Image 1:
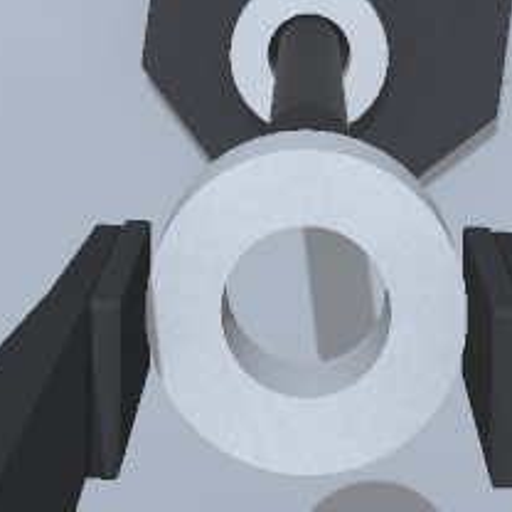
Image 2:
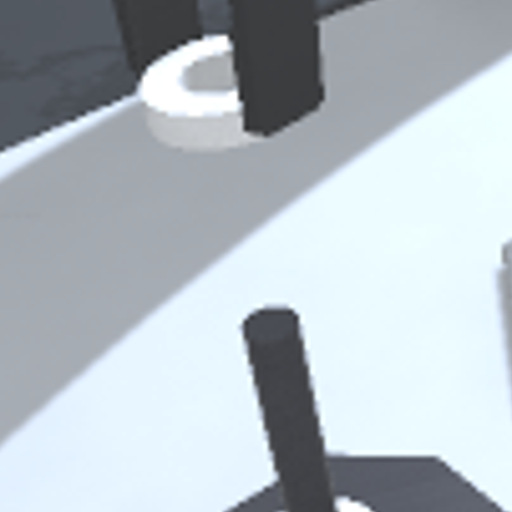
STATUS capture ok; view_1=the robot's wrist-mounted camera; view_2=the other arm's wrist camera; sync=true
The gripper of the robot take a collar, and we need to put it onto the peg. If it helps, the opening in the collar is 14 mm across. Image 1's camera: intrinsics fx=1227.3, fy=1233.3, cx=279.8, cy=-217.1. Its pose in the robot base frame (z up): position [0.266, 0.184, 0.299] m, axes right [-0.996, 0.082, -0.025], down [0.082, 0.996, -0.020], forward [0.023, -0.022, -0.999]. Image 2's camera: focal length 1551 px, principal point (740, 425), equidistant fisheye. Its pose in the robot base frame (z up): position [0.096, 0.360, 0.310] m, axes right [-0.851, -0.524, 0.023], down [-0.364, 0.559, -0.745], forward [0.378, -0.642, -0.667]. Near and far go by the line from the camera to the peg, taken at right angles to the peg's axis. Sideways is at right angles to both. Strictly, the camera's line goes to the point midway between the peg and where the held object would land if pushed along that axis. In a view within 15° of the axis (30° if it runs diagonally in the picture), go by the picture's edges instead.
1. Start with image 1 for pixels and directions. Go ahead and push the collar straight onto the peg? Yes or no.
Yes. It's lined up and straight, so slide it straight on.
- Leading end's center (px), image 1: (306, 282)
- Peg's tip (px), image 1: (308, 146)
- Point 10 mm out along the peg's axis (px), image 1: (307, 170)
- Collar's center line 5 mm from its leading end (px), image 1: (305, 305)
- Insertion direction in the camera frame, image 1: [0.03, 0.02, 1.00]
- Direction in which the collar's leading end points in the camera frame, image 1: [0.02, 0.02, 1.00]
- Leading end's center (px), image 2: (228, 107)
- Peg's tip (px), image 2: (270, 323)
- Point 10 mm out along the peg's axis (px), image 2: (260, 277)
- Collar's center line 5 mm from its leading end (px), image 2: (223, 79)
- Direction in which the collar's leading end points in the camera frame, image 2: [-0.02, 0.74, 0.67]
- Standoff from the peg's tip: 4.3 cm
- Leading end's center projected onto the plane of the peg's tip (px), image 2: (270, 323)
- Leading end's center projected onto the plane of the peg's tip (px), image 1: (307, 145)
